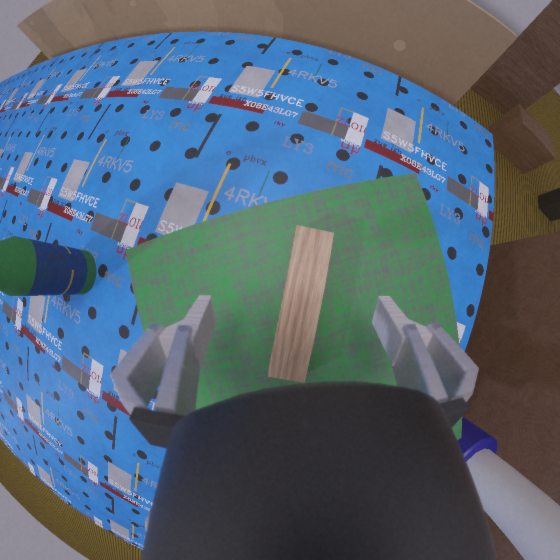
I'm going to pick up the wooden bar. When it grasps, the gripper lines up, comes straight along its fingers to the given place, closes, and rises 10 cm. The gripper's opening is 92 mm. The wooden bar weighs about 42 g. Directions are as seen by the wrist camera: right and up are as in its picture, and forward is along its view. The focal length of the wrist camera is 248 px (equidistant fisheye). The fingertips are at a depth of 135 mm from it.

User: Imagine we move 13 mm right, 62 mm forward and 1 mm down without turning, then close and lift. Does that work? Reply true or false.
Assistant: true

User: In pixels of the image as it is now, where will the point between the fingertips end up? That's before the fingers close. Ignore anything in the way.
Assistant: [306, 301]

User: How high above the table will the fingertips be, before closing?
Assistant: 10 mm

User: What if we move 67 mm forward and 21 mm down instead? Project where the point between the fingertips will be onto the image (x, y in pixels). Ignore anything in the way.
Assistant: [290, 326]

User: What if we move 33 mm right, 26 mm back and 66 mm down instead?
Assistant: [359, 435]

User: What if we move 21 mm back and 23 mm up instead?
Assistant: [299, 266]
